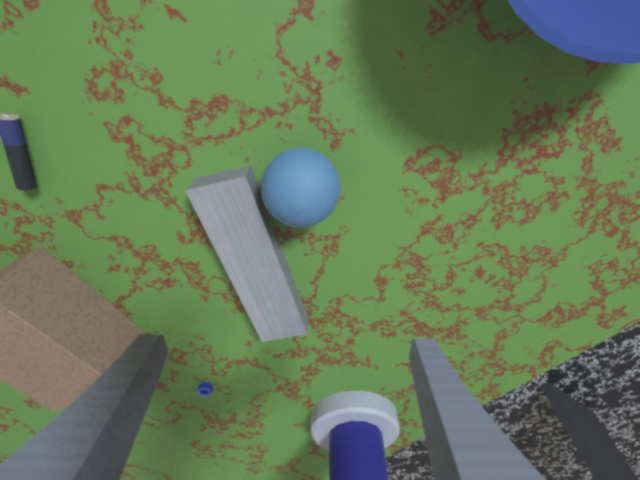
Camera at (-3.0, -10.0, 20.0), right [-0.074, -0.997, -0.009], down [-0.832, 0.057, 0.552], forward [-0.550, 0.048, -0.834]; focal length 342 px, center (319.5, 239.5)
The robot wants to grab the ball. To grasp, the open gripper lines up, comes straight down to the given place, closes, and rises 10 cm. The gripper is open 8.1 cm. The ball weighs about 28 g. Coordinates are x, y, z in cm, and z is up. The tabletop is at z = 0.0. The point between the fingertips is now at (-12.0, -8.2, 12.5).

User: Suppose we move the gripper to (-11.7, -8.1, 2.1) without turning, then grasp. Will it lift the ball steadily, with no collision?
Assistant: Yes.

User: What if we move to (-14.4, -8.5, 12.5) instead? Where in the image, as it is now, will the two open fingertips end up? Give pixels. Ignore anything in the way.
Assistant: (193, 386) and (414, 389)

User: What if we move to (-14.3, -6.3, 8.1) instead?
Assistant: (177, 302) and (346, 305)

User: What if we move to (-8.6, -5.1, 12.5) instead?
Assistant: (20, 267) and (308, 271)
